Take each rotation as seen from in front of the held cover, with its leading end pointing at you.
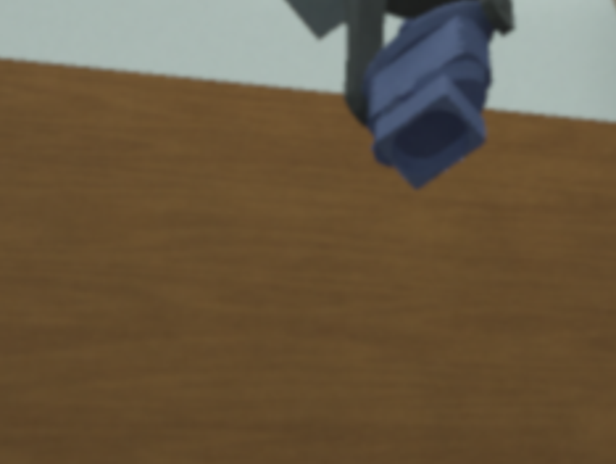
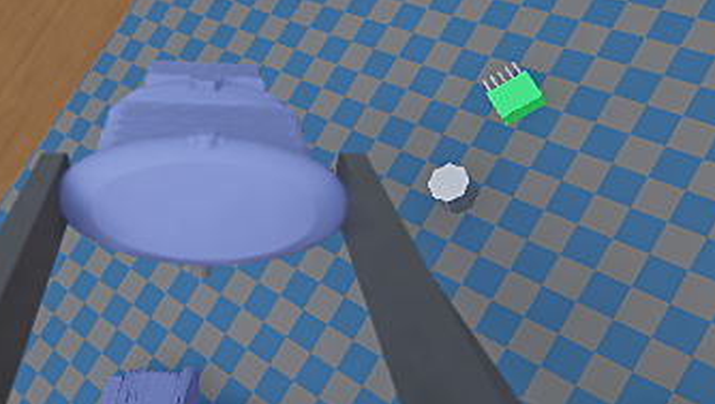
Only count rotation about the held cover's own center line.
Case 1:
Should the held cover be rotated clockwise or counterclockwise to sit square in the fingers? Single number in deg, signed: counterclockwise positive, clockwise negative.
-2
